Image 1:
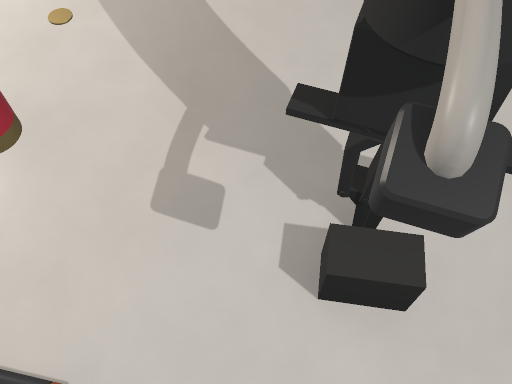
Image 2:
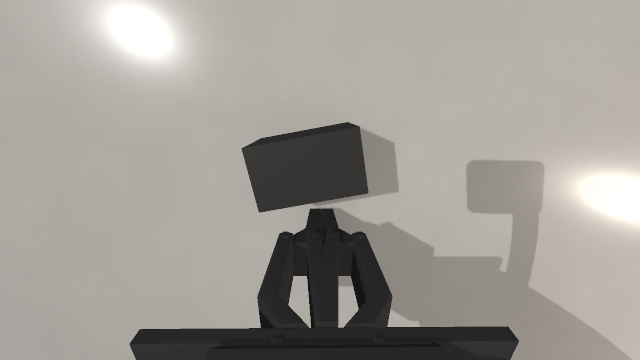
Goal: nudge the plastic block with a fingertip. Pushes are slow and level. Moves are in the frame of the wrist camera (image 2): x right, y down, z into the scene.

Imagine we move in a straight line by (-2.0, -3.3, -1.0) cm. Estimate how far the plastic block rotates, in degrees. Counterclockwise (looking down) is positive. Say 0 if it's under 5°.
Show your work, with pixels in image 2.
The push goes from (321, 223) to (290, 174).
In image 2, it goes mostly up.
The center of mass is at (308, 162). Projected to the push's height, it's at (308, 157).
The push's line passes left of the center of mass.
Pushing up, left of the center of mass, turns it clockwise.
Answer: -12

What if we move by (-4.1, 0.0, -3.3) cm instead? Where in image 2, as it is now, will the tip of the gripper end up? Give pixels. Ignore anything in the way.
(248, 233)
